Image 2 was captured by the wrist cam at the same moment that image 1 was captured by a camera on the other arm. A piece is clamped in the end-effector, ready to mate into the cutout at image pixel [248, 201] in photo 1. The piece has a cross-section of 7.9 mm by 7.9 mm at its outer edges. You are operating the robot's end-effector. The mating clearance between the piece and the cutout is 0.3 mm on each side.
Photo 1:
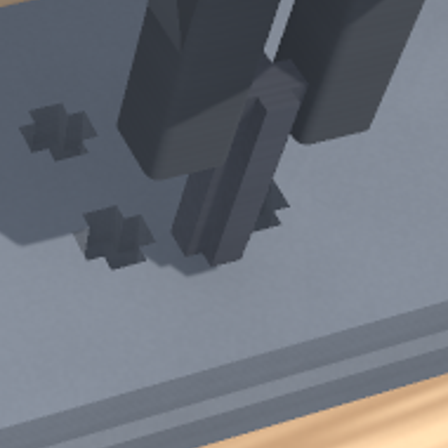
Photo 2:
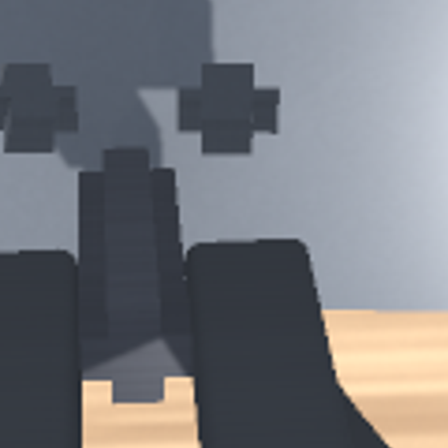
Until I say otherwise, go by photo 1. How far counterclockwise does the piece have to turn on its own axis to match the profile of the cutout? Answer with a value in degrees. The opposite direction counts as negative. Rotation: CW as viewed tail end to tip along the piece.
-2
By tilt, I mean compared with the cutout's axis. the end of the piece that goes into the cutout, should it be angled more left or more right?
right
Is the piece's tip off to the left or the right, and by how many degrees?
The left, 3°
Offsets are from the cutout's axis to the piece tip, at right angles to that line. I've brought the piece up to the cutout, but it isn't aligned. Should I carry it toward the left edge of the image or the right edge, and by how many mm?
The right edge, 3 mm
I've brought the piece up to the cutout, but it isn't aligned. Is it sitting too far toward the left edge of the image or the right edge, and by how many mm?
The left edge, 3 mm
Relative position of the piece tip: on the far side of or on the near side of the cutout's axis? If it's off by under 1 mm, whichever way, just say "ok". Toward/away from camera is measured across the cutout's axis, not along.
Near side
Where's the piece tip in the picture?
(209, 236)
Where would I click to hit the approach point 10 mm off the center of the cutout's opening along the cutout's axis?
(265, 143)
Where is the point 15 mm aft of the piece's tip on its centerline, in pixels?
(242, 143)
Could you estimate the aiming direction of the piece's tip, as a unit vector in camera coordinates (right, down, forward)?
[-0.09, 0.62, 0.78]
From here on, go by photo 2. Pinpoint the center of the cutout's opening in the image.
(227, 110)
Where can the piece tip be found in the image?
(127, 189)
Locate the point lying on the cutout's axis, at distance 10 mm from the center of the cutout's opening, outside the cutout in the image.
(228, 168)
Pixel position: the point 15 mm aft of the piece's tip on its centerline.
(132, 287)
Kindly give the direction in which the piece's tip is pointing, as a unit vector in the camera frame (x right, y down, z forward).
[0.02, -0.45, 0.89]
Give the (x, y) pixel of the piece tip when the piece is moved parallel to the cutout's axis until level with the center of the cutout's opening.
(129, 169)
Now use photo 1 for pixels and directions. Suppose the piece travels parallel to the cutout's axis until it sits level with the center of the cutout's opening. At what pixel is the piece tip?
(204, 256)
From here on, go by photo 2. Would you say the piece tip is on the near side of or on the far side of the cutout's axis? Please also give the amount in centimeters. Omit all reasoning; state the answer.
0.6 cm to the far side
